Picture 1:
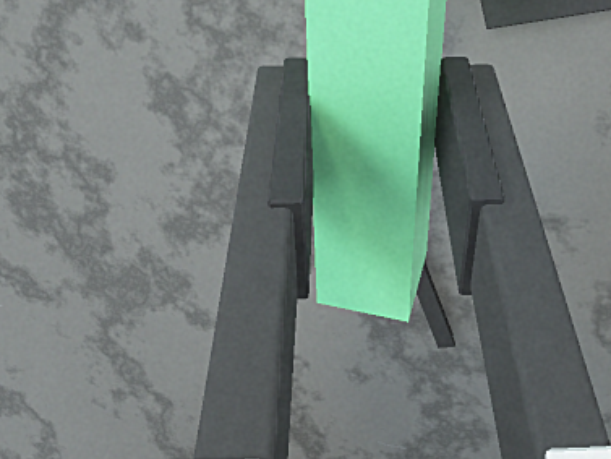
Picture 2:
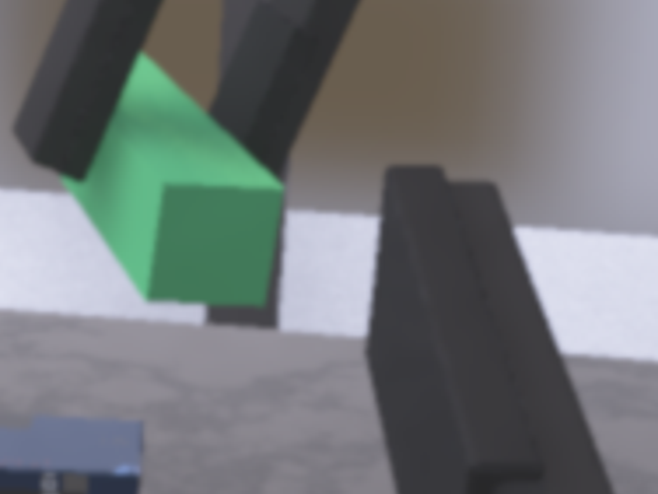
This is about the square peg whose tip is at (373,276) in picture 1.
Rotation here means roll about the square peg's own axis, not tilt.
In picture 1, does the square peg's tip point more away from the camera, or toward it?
away

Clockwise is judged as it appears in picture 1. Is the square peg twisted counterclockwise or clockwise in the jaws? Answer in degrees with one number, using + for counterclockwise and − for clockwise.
-16
